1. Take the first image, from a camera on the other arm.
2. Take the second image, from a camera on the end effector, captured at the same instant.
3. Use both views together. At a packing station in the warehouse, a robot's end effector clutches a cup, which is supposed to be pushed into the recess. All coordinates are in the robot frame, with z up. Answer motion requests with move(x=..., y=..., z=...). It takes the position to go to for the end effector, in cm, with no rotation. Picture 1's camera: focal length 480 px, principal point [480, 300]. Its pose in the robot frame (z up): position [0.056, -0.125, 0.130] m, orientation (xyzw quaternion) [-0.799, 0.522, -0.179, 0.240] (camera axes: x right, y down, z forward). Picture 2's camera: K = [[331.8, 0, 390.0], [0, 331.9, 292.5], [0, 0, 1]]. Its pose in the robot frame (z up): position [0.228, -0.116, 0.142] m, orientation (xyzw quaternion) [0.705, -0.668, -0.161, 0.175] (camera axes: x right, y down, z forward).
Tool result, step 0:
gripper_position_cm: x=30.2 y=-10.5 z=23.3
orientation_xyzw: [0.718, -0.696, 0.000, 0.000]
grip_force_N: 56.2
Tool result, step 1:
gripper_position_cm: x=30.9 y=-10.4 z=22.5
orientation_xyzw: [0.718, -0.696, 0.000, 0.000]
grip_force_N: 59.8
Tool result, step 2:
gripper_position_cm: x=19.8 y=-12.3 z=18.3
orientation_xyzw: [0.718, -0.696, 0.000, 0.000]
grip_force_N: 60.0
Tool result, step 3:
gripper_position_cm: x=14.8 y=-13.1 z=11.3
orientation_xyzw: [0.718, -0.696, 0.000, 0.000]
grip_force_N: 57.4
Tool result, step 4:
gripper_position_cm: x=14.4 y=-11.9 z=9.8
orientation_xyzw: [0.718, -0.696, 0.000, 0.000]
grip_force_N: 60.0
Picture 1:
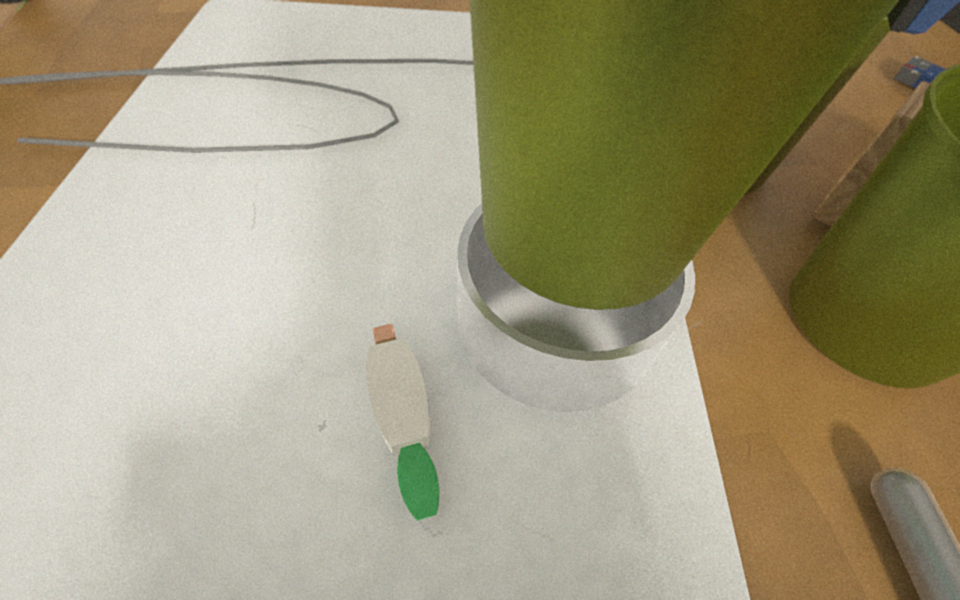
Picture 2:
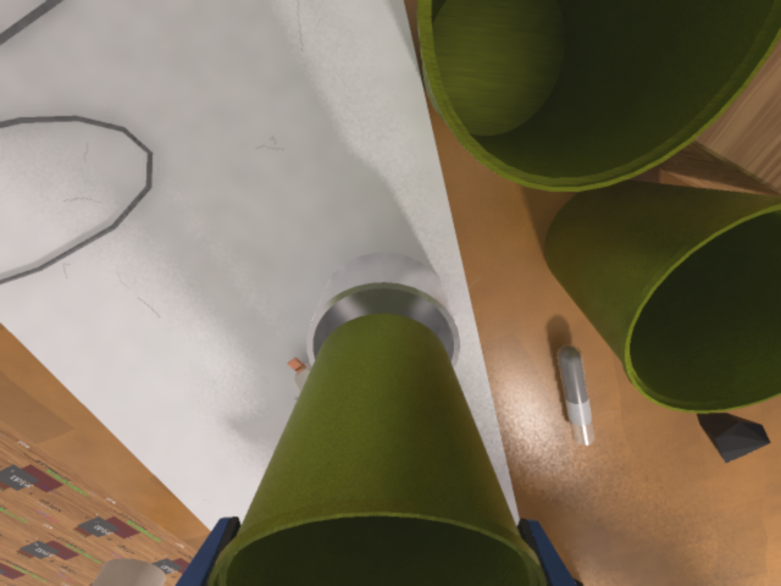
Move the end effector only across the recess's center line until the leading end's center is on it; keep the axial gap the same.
move(x=14.4, y=-11.9, z=9.8)

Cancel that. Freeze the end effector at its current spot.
move(x=14.4, y=-11.9, z=9.8)

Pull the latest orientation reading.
[0.718, -0.696, 0.000, 0.000]
